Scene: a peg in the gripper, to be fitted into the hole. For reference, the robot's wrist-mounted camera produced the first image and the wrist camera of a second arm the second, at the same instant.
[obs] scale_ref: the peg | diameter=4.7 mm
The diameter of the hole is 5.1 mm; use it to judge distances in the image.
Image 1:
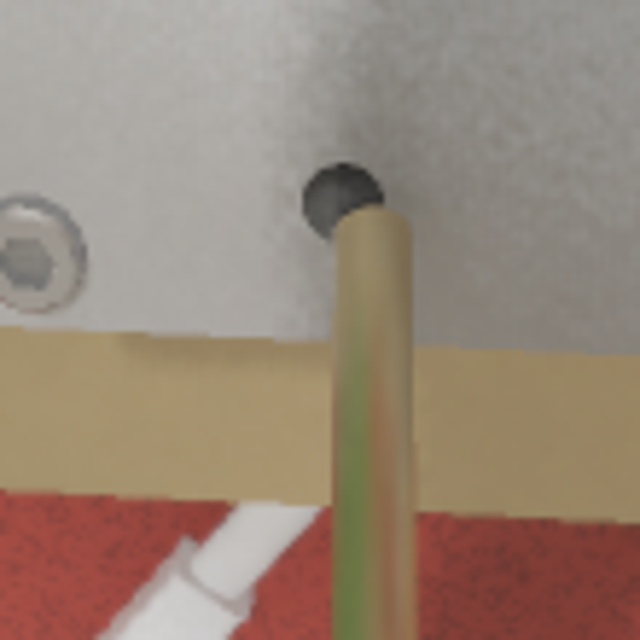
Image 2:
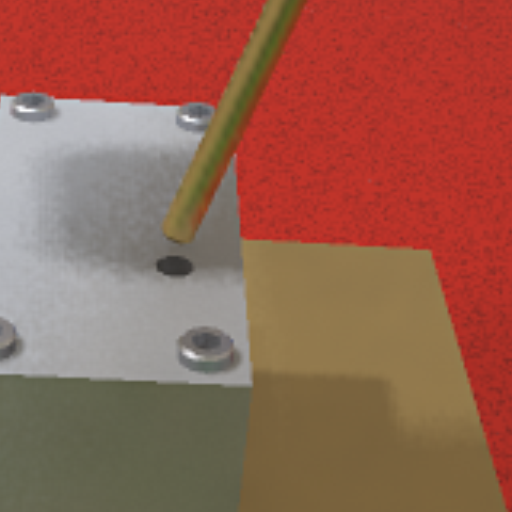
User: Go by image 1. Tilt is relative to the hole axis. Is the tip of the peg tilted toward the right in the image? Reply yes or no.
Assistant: no
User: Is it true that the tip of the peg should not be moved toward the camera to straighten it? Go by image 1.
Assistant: Yes
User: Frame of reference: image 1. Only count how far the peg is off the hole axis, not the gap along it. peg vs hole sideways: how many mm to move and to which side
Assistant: 2.0 mm, left
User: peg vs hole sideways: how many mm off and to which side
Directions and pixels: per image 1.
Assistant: 2.0 mm, right
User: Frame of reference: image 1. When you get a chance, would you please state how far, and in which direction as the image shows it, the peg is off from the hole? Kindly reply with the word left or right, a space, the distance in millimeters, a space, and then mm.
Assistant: right 2.0 mm
